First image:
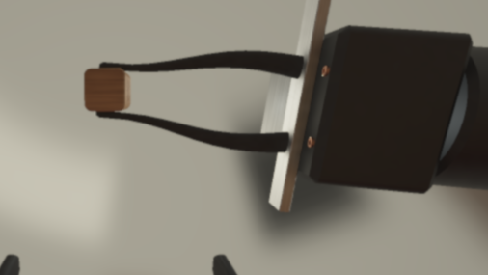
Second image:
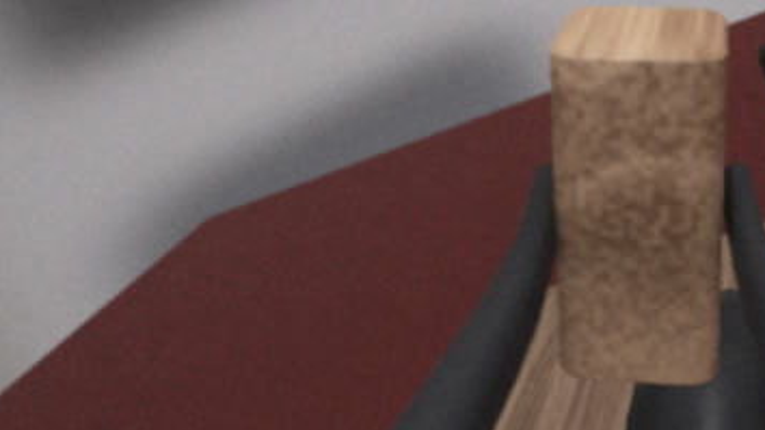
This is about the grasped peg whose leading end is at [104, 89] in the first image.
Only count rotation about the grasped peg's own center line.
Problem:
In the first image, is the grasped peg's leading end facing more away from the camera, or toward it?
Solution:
toward

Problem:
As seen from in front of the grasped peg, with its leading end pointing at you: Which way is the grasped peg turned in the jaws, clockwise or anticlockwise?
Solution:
anticlockwise

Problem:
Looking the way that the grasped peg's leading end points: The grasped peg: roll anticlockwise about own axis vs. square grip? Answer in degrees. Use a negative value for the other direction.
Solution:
-4.6
